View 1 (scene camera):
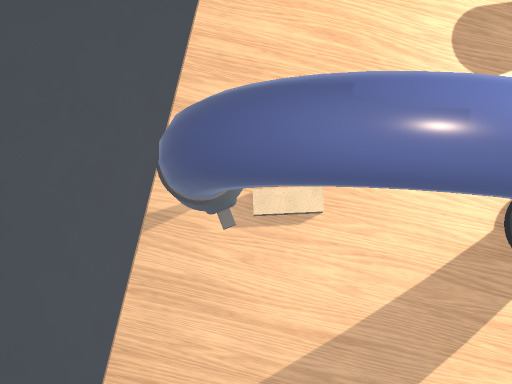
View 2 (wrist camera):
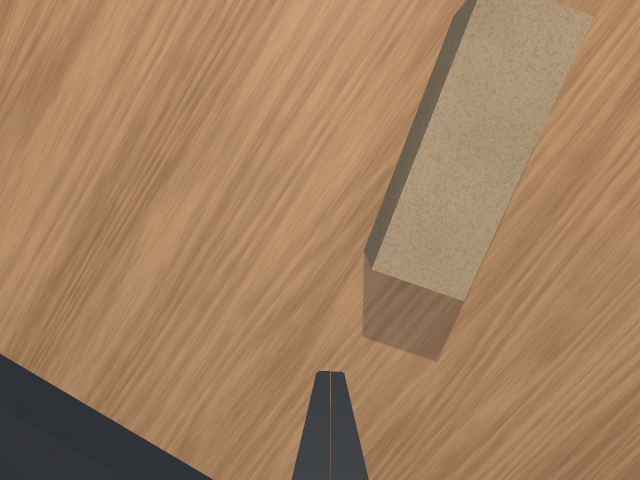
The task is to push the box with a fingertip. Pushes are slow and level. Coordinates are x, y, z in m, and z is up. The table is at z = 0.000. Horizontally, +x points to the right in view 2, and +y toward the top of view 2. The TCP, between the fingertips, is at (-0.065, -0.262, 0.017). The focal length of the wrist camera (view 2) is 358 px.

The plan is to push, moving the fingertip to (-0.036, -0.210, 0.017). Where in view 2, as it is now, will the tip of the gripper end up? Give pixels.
(433, 212)

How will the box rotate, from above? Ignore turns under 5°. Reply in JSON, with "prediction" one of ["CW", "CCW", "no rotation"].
{"prediction": "no rotation"}

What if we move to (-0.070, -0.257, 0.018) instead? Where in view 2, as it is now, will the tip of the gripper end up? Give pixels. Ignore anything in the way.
(314, 362)

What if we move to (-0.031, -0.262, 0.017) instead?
(440, 377)

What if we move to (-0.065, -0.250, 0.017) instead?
(330, 340)

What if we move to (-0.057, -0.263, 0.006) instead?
(354, 361)
